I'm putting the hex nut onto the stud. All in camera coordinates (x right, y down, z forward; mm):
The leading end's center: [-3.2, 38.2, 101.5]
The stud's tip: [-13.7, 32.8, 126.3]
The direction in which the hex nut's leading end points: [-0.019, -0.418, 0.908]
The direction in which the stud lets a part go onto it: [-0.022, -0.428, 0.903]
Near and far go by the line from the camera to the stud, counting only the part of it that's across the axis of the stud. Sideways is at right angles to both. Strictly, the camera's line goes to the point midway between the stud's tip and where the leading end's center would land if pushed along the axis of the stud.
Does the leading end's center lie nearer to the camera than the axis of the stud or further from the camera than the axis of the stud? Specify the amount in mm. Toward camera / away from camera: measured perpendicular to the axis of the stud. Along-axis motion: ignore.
6.5 mm nearer

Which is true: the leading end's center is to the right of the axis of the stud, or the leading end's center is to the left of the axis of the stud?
right

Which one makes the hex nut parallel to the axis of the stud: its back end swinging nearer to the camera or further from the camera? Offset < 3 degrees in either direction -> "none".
none
